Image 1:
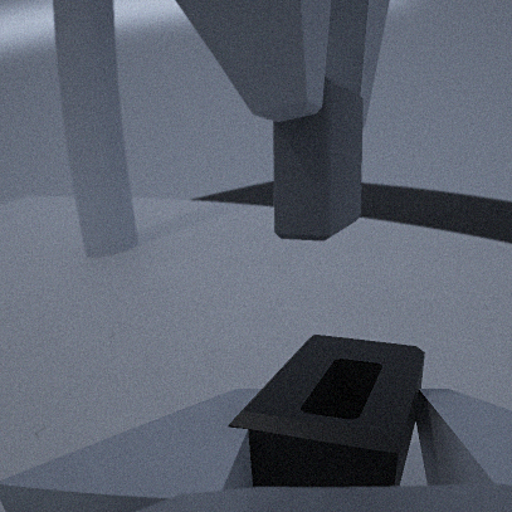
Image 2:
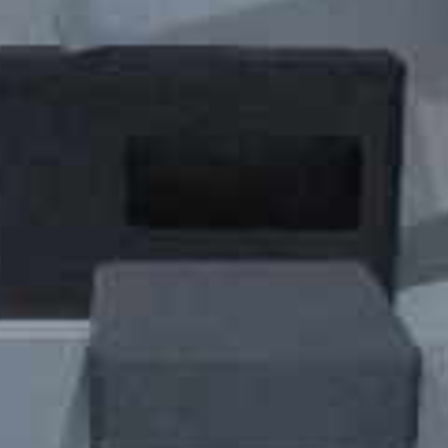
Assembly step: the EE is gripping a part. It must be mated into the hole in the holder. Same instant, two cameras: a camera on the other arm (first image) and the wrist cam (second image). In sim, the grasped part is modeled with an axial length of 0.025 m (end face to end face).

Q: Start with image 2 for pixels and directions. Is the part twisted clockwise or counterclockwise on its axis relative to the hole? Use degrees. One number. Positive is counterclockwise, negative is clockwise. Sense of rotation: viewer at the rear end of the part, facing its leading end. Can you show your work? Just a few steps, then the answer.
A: Across its leading end, its midline runs from (106, 310) to (355, 309)
Matched to the hole, that would run from (106, 310) to (355, 309)
So it's rolled about 0°
Final answer: 0
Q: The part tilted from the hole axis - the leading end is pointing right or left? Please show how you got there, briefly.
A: Leading end at (231, 310)
20 mm back along its center line: (251, 386)
If it were straight, that would be at (239, 387)
The difference has a component of 11.9 px right
At about 13.55 px/mm, that's 11.9 / 13.55 = 0.9 mm
Its rear end leans asin(0.9 / 20) = 3° that way, so its leading end points left
Final answer: Left
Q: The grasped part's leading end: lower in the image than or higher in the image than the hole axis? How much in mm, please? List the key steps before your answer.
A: Leading end at (231, 310), hole at (243, 182)
Gap along the axis ≈ 28.0 mm
Pushed straight in, it lands at (223, 234)
Its miss has a component of 51.8 px down in the image
Scale that way ≈ 9.37 px/mm
Offset = 51.8 / 9.37 = 5.5 mm
Final answer: Lower, 5.5 mm
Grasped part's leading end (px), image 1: (322, 228)
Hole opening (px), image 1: (345, 385)
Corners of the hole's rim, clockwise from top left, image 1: (336, 357), (383, 363), (357, 420), (297, 411)
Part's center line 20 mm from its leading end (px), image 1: (322, 113)
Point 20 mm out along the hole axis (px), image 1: (349, 278)
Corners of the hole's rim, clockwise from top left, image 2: (124, 132), (363, 136), (360, 231), (124, 228)
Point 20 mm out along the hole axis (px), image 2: (251, 226)
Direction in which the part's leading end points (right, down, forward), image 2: [-0.04, -0.27, 0.96]
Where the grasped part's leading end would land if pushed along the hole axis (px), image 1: (319, 377)
